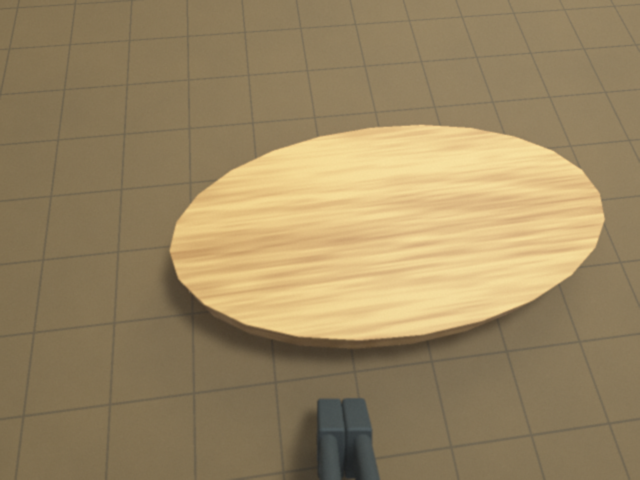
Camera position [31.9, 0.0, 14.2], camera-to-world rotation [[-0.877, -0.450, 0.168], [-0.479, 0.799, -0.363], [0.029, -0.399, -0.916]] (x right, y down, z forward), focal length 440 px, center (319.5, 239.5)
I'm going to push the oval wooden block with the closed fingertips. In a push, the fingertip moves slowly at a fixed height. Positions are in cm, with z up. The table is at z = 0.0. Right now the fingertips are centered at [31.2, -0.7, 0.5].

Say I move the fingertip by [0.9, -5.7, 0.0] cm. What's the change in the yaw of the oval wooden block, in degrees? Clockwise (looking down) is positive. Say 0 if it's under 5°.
0
